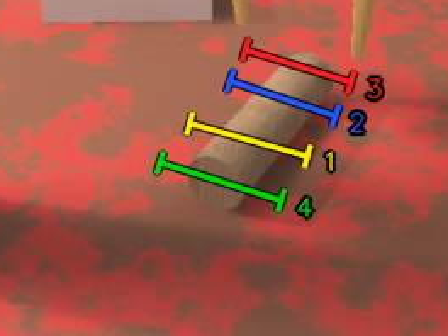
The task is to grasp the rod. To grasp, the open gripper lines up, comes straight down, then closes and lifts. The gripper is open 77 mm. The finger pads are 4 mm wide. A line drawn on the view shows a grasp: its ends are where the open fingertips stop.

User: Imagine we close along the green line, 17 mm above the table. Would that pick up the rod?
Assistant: Yes.
